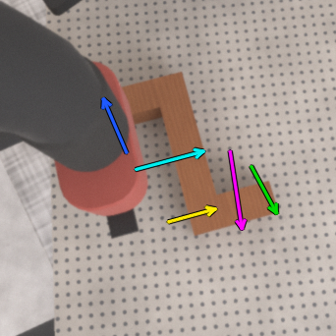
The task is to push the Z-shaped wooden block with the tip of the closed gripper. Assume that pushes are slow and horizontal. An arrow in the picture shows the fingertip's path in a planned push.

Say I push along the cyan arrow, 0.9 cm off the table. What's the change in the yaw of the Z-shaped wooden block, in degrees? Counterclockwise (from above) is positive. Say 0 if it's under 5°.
0
